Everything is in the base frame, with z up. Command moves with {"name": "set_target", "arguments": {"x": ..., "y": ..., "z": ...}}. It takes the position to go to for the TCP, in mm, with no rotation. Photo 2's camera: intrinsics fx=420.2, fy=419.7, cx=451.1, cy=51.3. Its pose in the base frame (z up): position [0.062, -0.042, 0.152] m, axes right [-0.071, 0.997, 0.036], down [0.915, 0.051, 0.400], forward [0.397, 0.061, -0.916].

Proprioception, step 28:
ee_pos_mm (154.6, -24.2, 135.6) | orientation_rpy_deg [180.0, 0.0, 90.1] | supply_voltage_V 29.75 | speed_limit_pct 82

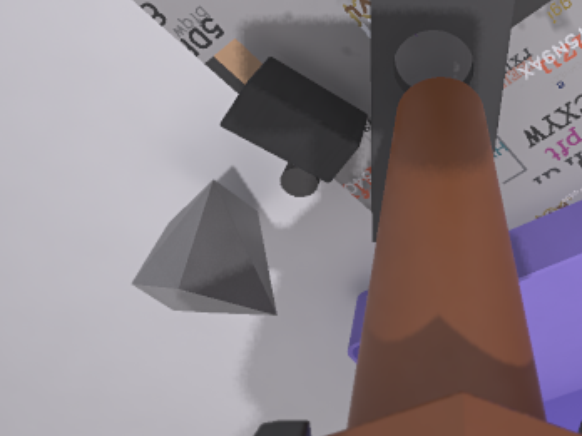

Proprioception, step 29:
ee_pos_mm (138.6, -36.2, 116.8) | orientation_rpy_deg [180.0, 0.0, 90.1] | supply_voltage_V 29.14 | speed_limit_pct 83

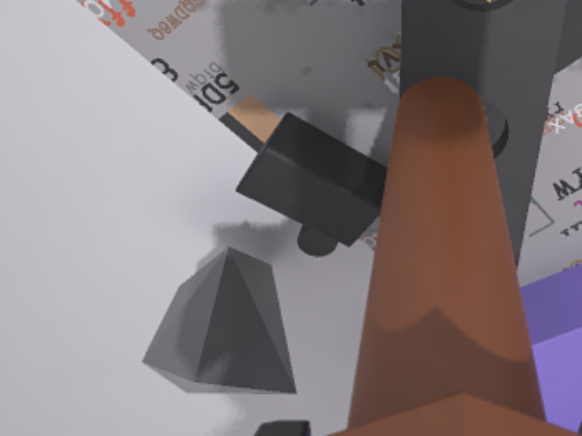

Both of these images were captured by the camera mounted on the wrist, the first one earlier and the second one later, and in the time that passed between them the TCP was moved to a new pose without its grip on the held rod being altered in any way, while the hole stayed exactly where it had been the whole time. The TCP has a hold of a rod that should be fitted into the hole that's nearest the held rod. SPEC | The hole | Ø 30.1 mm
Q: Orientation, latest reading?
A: [180.0, 0.0, 90.1]
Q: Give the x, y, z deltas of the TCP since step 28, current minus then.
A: (-16.0, -12.0, -18.8)
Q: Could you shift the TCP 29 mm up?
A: {"name": "set_target", "arguments": {"x": 138.6, "y": -36.2, "z": 145.8}}
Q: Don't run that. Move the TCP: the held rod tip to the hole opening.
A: {"name": "set_target", "arguments": {"x": 145.9, "y": -27.0, "z": 116.6}}
